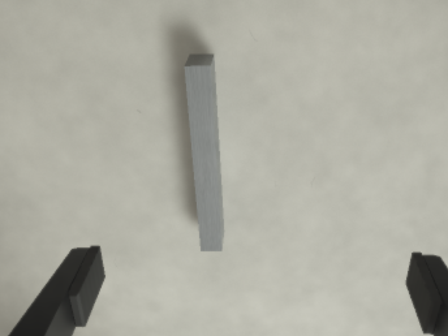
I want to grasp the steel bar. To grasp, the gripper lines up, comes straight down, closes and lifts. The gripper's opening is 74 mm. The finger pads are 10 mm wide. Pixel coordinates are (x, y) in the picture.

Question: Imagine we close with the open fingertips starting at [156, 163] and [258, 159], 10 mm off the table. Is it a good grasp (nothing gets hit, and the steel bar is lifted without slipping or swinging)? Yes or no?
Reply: Yes
